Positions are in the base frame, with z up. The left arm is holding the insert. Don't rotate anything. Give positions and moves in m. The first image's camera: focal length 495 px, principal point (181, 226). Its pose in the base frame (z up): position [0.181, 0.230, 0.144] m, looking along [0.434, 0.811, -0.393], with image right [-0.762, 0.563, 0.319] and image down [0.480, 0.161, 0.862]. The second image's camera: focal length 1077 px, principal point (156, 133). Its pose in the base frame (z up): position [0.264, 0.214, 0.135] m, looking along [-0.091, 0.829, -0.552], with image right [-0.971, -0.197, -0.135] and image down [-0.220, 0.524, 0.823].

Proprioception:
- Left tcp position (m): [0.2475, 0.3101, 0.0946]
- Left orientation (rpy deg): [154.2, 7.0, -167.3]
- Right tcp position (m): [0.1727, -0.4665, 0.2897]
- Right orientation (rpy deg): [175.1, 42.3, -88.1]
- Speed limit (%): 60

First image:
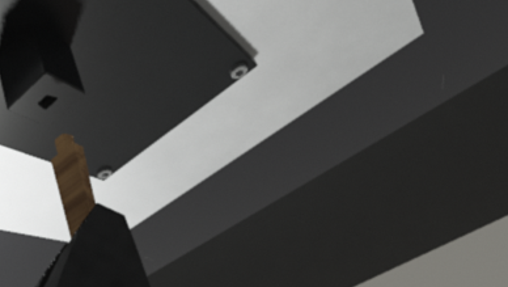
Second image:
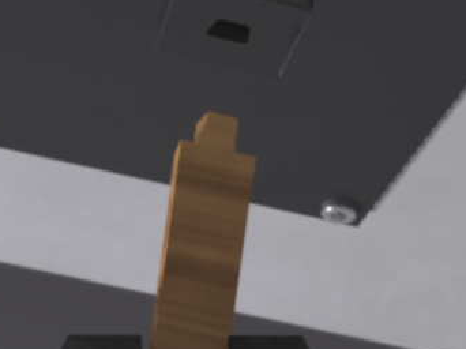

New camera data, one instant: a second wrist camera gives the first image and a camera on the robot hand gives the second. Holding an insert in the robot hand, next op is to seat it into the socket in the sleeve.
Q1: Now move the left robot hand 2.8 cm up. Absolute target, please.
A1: [0.2475, 0.3101, 0.1226]
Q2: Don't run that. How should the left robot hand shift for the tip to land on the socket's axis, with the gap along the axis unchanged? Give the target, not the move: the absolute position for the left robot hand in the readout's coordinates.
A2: [0.2478, 0.3085, 0.0946]
